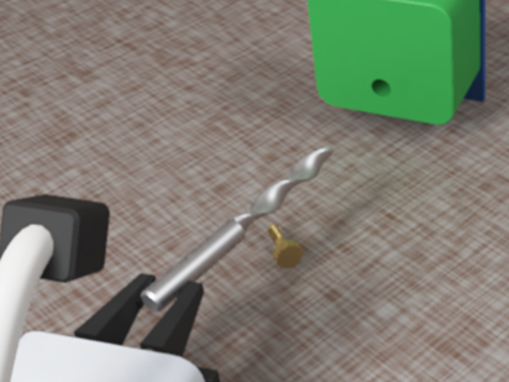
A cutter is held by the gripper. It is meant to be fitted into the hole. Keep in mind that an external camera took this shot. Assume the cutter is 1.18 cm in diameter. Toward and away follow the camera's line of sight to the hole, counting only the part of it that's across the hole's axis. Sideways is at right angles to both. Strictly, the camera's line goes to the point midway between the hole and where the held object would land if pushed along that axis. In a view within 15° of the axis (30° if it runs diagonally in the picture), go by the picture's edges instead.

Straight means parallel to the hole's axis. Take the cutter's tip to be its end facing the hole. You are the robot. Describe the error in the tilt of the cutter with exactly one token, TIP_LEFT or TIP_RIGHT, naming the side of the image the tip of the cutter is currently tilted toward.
TIP_RIGHT
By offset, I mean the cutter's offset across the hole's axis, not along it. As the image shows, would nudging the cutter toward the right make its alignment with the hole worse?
No
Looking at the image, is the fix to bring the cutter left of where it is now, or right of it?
The fix is to bring it right.
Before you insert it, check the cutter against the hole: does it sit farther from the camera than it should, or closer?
Closer
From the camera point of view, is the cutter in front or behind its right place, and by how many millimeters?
In front, 7 mm
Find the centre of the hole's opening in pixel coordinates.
(381, 87)
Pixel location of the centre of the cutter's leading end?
(326, 152)
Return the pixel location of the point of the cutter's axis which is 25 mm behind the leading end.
(296, 178)
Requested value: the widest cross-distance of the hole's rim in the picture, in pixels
21 px
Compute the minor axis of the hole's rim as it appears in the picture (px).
16 px
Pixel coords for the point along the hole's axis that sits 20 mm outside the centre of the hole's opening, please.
(368, 107)
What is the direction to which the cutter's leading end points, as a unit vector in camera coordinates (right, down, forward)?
[0.53, -0.48, 0.70]
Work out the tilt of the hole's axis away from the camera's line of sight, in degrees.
41°
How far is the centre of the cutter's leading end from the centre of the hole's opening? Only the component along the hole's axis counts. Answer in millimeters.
75 mm
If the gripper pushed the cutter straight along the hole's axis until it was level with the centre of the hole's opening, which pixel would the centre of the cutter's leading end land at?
(380, 75)
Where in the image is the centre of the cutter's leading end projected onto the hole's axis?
(328, 165)
